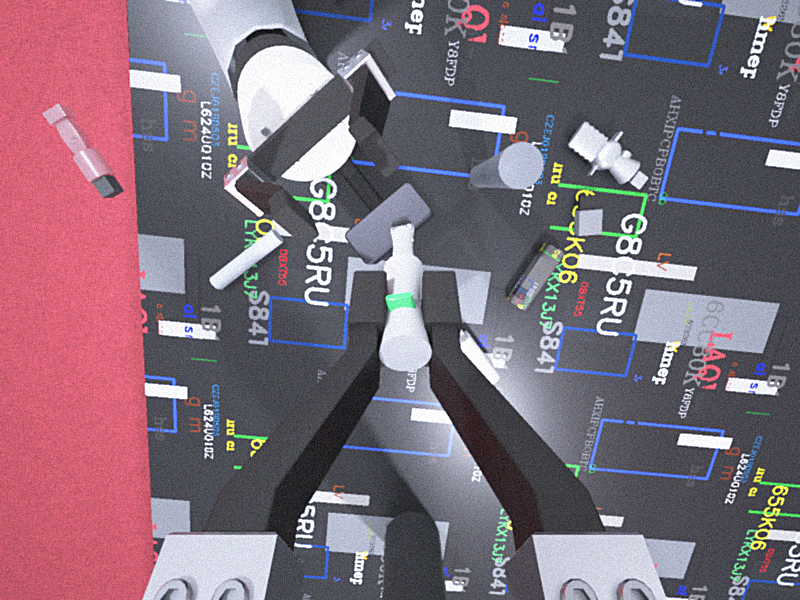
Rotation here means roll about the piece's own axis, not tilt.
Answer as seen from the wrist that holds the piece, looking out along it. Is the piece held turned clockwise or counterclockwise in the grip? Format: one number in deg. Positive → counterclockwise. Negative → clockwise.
11
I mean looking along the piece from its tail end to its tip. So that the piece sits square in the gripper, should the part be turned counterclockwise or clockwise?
clockwise
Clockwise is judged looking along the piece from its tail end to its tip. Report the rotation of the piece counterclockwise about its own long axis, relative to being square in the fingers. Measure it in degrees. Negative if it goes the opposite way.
11
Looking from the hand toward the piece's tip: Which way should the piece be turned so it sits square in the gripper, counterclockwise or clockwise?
clockwise
